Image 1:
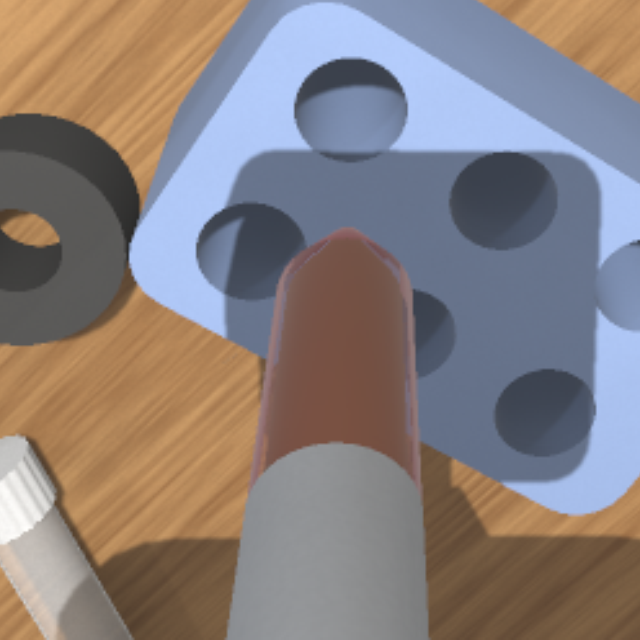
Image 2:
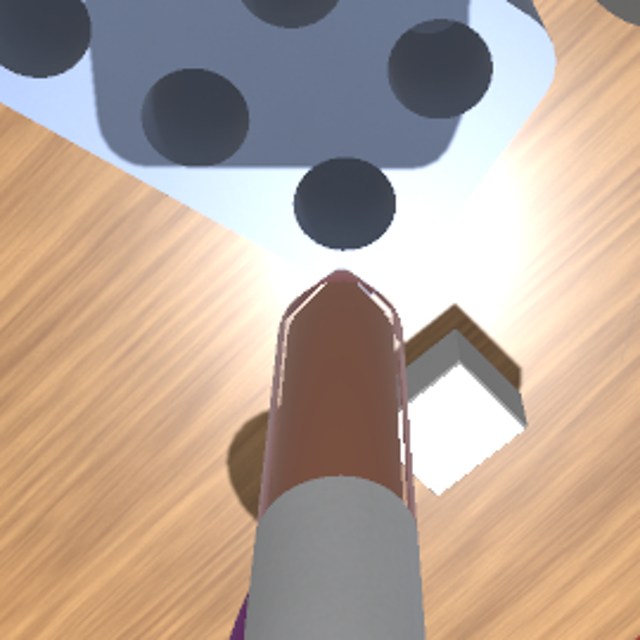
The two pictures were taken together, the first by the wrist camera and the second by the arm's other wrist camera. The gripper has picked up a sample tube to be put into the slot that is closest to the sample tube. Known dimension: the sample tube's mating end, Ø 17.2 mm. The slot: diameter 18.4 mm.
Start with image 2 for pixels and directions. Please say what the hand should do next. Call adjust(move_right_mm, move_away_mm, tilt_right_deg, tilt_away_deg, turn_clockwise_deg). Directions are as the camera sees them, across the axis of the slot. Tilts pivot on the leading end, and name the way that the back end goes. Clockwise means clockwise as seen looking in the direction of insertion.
adjust(0.0, 4.3, -1, 0, 0)
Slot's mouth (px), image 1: (351, 110)
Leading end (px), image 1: (347, 240)
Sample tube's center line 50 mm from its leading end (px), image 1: (336, 474)
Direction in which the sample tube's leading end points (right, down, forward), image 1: [-0.07, -0.32, 0.95]
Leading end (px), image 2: (341, 281)
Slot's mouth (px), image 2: (345, 204)
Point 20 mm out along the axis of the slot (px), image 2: (342, 257)
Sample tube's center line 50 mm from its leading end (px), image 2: (337, 502)
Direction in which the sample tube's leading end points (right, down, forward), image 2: [-0.10, -0.33, 0.94]
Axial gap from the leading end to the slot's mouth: 36.0 mm
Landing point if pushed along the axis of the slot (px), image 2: (345, 182)
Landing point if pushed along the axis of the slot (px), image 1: (350, 134)
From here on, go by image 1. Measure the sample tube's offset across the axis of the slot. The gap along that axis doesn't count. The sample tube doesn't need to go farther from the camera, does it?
No, it doesn't.
